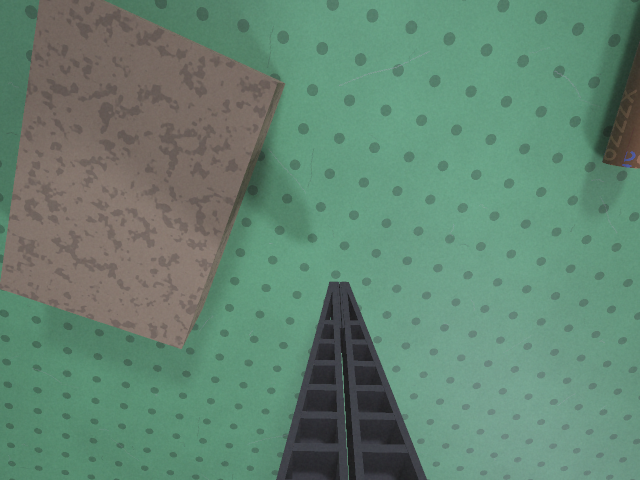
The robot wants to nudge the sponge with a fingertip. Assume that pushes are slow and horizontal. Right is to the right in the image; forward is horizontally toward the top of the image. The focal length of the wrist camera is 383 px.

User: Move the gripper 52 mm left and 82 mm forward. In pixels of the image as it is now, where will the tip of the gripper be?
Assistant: [173, 61]

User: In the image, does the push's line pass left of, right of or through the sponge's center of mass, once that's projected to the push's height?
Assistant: Right of it

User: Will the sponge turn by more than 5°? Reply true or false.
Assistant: true
